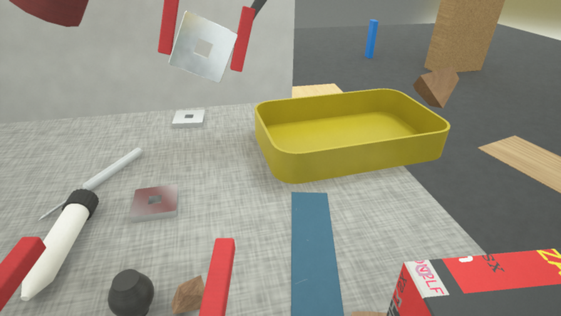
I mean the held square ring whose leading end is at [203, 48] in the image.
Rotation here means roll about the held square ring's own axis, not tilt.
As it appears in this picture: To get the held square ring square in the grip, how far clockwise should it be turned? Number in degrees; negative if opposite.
-9.3

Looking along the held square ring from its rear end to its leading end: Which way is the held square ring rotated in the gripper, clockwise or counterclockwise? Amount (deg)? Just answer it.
9.3 degrees counterclockwise

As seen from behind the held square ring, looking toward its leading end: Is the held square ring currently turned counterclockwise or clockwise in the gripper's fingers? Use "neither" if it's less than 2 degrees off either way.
counterclockwise

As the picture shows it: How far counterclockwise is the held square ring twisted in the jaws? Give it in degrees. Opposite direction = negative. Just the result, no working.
-9.3
